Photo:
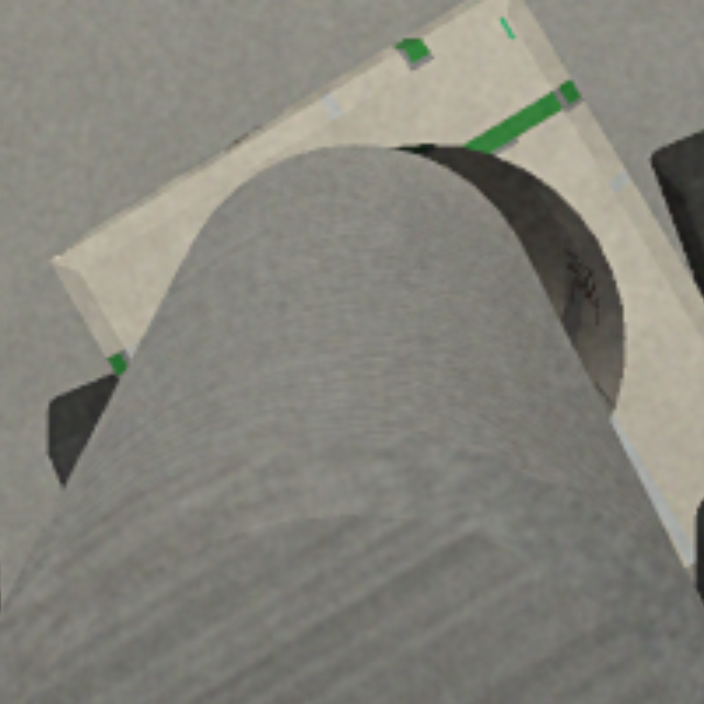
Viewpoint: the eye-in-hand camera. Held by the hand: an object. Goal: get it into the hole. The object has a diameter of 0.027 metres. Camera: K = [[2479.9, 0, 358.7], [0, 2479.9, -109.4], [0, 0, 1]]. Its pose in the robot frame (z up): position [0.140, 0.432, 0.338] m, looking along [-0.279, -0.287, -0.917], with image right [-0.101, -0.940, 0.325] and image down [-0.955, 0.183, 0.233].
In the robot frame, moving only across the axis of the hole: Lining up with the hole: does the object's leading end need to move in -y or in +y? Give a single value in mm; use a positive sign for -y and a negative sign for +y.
4.9
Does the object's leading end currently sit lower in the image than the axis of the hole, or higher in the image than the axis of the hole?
higher
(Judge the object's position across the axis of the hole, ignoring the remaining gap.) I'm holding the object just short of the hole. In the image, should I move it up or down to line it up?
down
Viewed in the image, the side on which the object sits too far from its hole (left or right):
Left
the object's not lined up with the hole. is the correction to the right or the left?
to the right
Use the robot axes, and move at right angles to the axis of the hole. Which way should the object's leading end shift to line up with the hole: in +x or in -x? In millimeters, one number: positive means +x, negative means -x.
-2.4
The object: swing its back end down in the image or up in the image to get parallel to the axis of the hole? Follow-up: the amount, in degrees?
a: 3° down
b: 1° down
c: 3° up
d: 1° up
c
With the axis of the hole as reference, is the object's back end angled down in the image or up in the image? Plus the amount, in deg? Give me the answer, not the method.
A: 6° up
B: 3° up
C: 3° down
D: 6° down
C
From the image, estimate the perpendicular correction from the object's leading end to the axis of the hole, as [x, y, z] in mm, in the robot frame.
[-2.4, -4.9, 2.3]
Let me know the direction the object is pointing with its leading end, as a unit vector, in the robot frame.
[-0.29, -0.28, -0.91]
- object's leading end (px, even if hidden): [356, 326]
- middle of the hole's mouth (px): [428, 342]
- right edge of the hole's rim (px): [625, 341]
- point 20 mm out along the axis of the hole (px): [440, 377]
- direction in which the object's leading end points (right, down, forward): [0.00, 0.01, 1.00]
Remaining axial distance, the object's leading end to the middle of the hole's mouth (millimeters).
Can't tell exactly when looking along the axis: about 4 to 24 mm. A look from the side would settle it.
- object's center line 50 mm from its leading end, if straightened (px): [366, 435]
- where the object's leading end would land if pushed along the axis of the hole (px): [355, 315]
